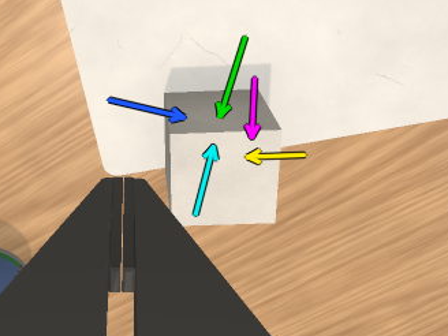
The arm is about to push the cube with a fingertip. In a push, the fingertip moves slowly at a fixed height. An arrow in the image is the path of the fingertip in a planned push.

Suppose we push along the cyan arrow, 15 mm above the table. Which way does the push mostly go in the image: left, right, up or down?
up

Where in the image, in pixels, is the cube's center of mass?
[216, 154]

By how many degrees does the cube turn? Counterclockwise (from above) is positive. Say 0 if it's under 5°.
0
